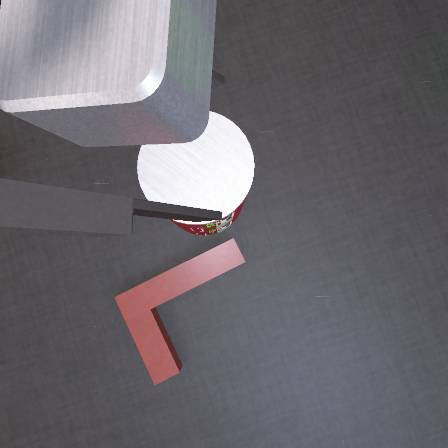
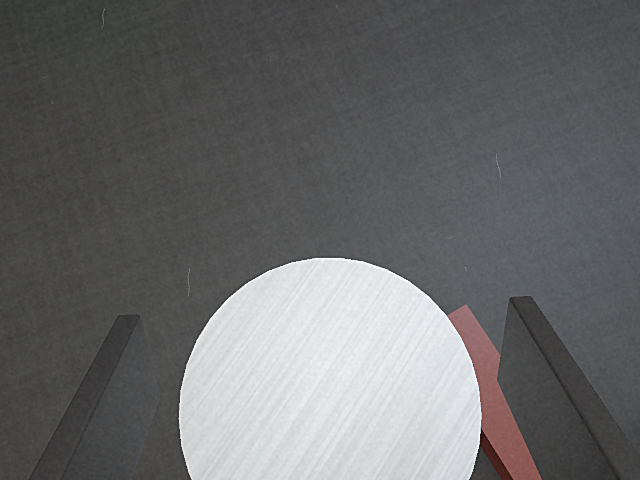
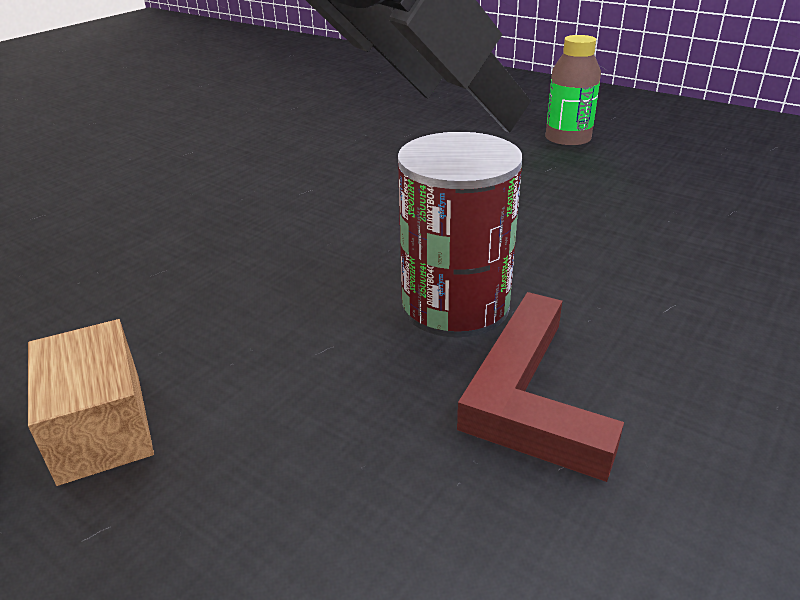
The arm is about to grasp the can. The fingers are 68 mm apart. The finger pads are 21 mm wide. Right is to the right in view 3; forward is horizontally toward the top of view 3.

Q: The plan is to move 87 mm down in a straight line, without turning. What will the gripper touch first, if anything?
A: The can
